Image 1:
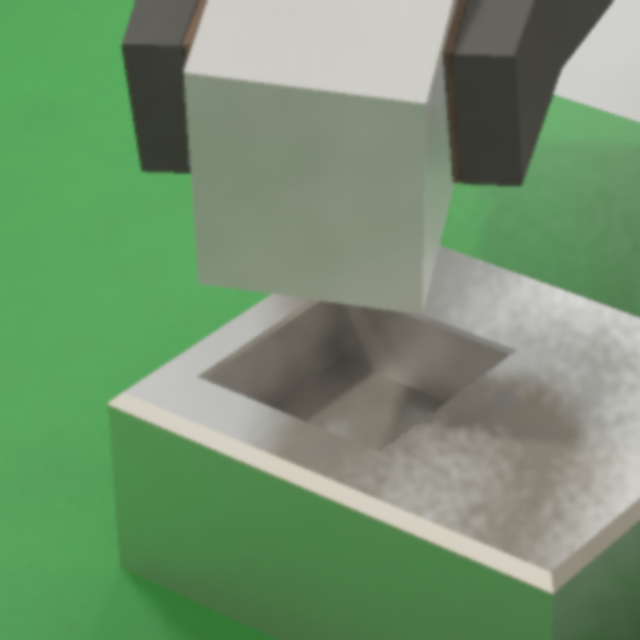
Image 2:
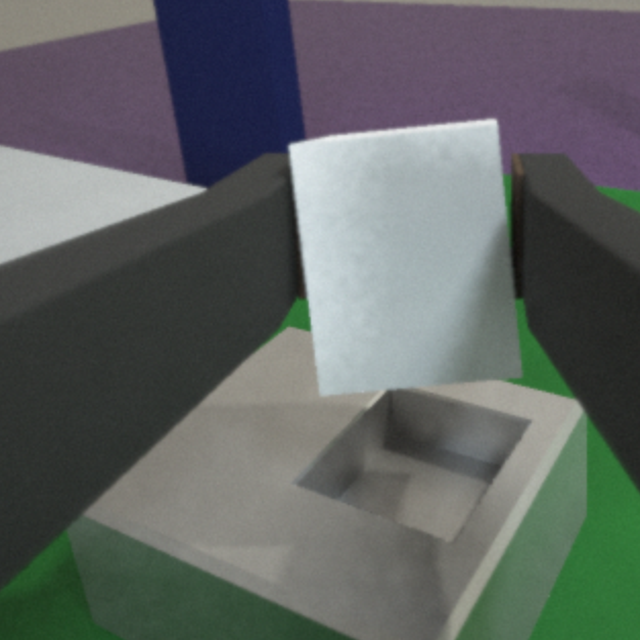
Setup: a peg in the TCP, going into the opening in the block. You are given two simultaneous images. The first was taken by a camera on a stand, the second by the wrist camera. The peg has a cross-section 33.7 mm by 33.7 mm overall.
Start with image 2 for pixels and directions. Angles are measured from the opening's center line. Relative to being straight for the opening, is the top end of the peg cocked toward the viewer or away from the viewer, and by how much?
Away from the viewer, 16°
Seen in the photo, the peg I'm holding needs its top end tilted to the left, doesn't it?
No
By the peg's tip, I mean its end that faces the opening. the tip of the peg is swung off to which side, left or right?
right
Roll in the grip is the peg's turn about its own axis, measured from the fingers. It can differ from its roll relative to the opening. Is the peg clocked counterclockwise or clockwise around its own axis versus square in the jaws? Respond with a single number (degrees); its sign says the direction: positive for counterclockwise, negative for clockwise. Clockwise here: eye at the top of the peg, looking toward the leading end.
-1
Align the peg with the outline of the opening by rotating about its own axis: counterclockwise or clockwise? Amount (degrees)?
clockwise, 26°
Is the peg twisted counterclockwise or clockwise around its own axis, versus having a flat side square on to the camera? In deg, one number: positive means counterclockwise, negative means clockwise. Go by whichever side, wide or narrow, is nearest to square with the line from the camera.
-7
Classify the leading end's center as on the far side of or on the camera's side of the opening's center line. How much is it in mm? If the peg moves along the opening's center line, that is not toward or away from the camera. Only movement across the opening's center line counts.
camera's side, 2.7 mm
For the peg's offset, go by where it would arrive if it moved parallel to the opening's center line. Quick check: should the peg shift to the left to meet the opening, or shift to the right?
It should shift to the left.
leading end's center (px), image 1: (332, 219)
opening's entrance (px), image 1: (357, 363)
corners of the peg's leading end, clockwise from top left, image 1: (246, 129), (460, 157), (422, 314), (198, 283)
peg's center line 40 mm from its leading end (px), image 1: (328, 17)
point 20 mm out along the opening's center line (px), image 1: (355, 250)
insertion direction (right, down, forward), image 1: [0.01, 0.82, 0.57]
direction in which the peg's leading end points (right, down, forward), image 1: [0.00, 0.64, 0.77]
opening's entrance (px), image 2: (417, 450)
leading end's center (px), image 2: (429, 354)
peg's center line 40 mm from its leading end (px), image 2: (405, 140)
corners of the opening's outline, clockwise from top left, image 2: (390, 383), (529, 421), (452, 539), (295, 482)
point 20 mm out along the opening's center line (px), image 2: (409, 365)
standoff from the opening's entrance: 23.8 mm
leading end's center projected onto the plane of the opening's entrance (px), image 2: (437, 457)
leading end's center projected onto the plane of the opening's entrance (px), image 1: (334, 353)
